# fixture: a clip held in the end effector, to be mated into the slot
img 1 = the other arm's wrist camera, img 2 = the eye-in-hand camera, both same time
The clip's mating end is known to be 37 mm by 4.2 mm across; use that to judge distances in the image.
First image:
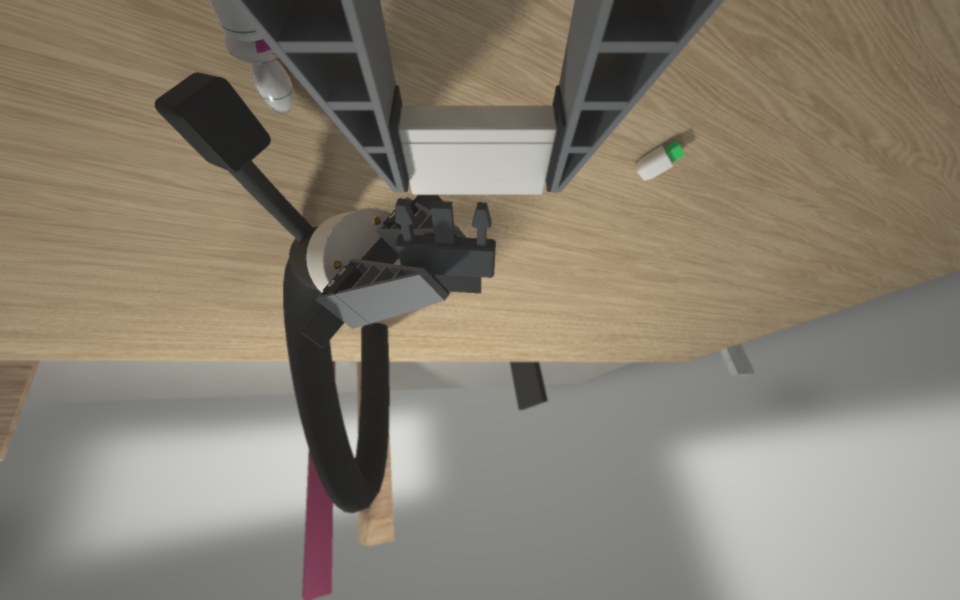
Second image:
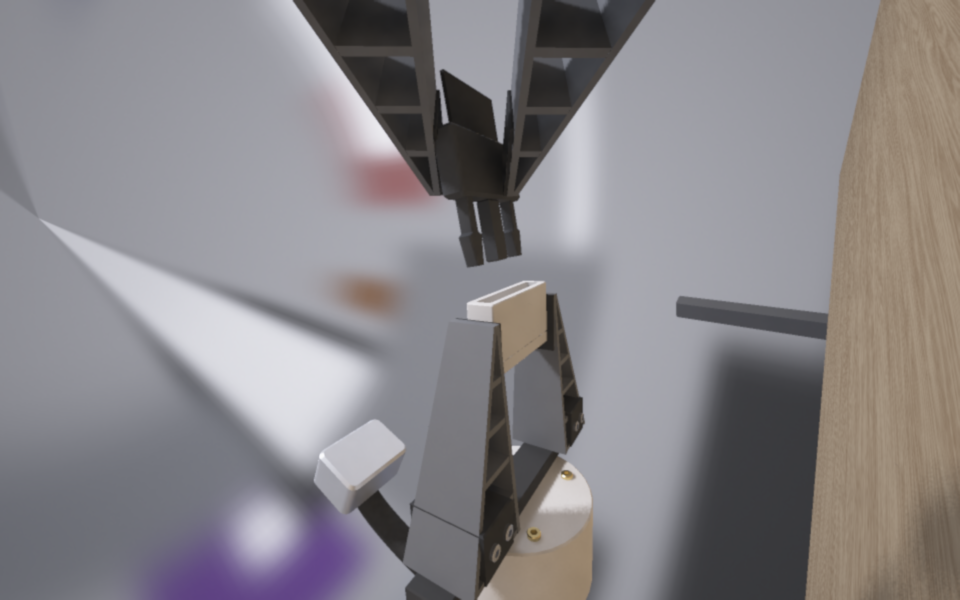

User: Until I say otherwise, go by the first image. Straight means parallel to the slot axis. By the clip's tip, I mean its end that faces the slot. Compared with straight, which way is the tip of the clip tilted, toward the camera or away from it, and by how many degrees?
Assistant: Away from the camera, 8°
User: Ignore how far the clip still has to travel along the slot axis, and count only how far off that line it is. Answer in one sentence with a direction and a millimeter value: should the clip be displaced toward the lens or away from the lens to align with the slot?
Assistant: It should be displaced 3.5 mm toward the lens.
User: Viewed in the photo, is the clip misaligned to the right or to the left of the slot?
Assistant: Left
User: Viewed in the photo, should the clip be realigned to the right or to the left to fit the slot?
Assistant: Right
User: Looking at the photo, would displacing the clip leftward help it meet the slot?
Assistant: No
